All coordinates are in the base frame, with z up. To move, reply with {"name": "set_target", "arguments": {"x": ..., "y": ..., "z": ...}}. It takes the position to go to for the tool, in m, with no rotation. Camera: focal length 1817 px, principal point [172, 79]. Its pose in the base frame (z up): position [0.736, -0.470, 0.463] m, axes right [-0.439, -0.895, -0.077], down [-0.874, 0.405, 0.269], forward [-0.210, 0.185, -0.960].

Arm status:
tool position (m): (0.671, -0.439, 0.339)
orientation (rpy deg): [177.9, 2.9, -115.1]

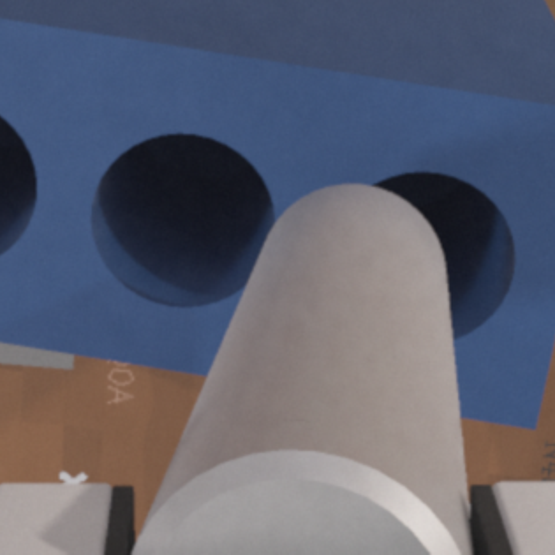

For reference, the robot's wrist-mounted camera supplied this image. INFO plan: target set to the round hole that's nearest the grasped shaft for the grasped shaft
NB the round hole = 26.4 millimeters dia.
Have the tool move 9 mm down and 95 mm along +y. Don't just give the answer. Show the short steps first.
Now at (0.671, -0.439, 0.339)
Move by (0.000, 0.095, -0.009)
x: 0.671 + 0.000 = 0.671
y: -0.439 + 0.095 = -0.344
z: 0.339 - 0.009 = 0.330
Answer: {"name": "set_target", "arguments": {"x": 0.671, "y": -0.344, "z": 0.330}}

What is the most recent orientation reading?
[177.9, 2.9, -115.1]

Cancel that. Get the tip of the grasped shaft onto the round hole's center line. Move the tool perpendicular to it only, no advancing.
{"name": "set_target", "arguments": {"x": 0.663, "y": -0.446, "z": 0.339}}
